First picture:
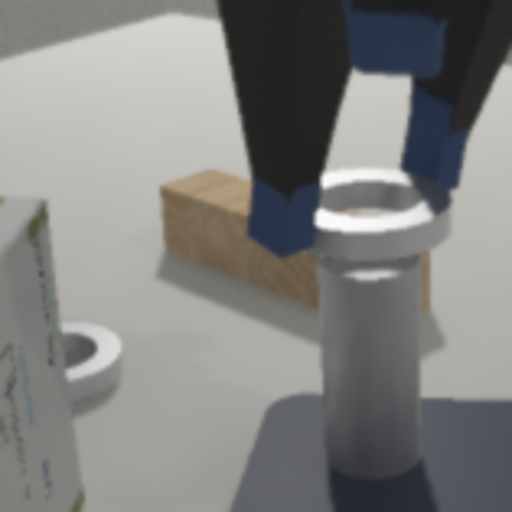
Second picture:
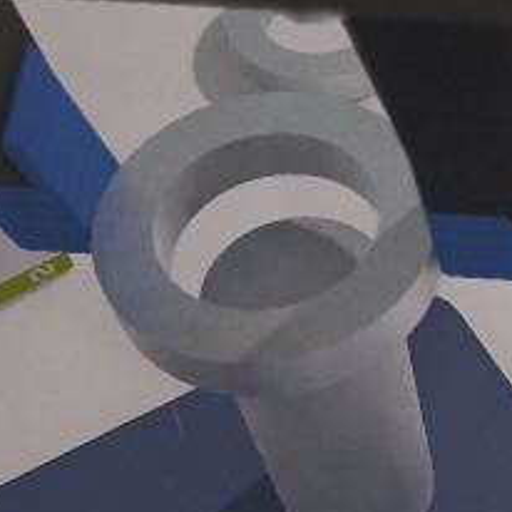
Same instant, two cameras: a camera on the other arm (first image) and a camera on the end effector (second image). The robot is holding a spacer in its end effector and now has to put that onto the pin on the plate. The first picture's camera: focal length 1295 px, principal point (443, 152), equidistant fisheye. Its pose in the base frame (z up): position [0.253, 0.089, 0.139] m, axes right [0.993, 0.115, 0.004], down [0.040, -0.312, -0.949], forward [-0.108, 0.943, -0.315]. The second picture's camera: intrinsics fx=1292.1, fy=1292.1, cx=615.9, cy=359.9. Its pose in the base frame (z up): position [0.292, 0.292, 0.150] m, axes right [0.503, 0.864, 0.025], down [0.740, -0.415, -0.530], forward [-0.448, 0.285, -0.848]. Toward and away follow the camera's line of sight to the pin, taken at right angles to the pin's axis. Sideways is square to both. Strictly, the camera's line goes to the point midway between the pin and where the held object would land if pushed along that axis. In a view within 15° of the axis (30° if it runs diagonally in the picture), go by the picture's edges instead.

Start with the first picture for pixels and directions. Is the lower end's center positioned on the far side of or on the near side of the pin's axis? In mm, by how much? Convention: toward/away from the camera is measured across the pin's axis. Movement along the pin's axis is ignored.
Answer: 0.4 mm to the near side
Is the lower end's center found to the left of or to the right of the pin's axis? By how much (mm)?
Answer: 0.2 mm left
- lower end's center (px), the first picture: (367, 229)
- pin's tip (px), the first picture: (369, 257)
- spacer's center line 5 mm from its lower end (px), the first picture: (367, 203)
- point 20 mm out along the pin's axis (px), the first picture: (367, 153)
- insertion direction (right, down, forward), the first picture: [0.00, 0.95, 0.31]
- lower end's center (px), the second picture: (280, 257)
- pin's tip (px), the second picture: (296, 292)
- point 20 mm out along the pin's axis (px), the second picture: (252, 155)
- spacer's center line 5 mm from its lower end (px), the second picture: (269, 224)
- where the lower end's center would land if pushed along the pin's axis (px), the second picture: (292, 293)
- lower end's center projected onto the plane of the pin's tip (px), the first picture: (368, 258)
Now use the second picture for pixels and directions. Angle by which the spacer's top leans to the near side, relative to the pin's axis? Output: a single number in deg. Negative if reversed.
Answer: 0
